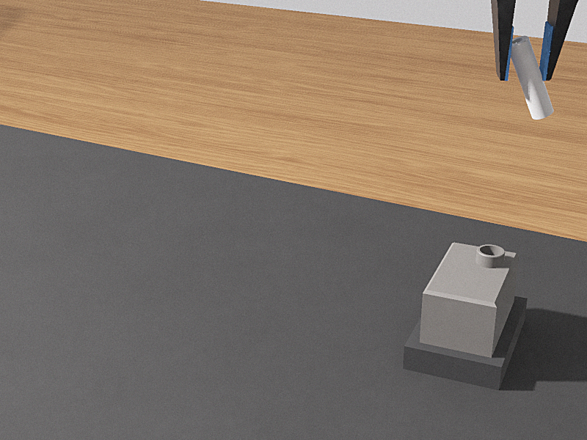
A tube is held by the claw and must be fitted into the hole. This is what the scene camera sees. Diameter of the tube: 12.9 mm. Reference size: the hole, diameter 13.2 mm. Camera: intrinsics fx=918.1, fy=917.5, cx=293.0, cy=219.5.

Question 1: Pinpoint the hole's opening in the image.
(490, 250)
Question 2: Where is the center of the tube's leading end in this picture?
(542, 113)
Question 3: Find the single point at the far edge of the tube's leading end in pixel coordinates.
(542, 109)
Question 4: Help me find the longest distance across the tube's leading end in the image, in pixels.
23 px
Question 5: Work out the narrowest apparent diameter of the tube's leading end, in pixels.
9 px
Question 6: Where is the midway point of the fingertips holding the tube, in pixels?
(523, 78)
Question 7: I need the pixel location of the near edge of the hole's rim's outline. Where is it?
(490, 255)
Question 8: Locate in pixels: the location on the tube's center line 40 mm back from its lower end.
(521, 53)
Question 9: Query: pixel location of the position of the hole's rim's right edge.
(502, 251)
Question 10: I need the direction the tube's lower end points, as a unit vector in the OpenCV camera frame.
[0.41, 0.82, 0.40]
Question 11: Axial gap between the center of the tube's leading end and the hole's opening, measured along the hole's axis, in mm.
75 mm
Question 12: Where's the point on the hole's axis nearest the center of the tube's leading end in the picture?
(502, 130)
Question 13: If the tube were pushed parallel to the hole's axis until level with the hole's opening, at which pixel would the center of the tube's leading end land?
(529, 228)
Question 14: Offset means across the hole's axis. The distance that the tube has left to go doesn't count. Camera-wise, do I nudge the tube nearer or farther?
nearer
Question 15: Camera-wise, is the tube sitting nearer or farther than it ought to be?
farther
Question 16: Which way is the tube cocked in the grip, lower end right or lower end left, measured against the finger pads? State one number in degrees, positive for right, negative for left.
24
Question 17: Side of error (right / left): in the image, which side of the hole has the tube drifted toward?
Right
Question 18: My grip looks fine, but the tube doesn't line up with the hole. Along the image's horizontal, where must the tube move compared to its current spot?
To the left of it.
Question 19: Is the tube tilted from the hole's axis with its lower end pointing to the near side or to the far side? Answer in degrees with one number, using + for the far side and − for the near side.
7
